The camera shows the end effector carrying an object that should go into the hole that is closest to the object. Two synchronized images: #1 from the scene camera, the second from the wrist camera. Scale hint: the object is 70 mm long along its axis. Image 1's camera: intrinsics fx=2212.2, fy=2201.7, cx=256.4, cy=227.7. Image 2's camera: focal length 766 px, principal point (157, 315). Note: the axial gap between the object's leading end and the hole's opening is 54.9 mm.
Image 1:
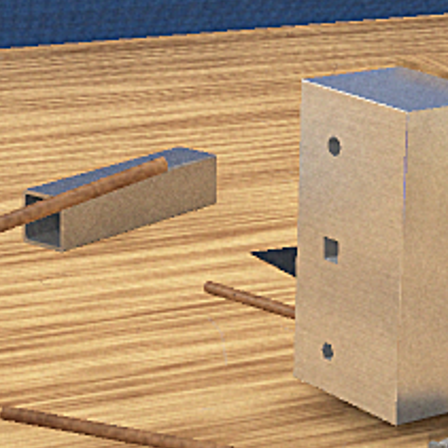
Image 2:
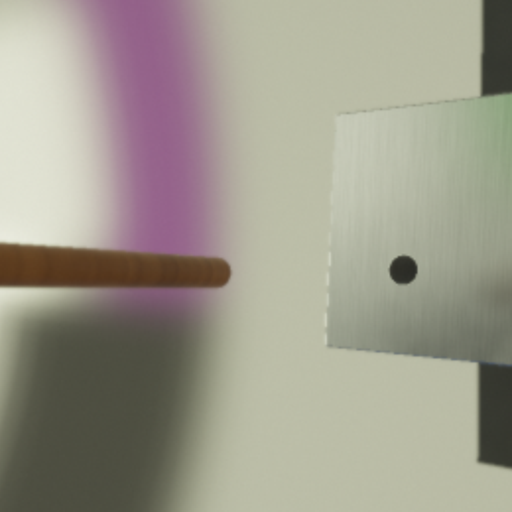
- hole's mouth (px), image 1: (334, 146)
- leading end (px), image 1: (163, 164)
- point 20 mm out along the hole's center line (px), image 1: (275, 155)
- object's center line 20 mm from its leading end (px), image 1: (99, 187)
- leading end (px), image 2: (217, 272)
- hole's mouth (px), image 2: (403, 270)
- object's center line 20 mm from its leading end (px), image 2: (137, 269)
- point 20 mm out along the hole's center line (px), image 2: (352, 267)
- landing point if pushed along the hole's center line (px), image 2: (393, 278)
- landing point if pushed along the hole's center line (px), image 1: (330, 138)
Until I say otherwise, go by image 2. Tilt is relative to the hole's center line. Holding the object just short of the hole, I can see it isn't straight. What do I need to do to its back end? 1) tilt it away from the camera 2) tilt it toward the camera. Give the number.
1
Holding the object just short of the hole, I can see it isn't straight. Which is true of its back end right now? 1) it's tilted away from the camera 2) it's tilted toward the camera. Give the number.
2
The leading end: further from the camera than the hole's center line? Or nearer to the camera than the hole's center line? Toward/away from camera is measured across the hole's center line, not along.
further
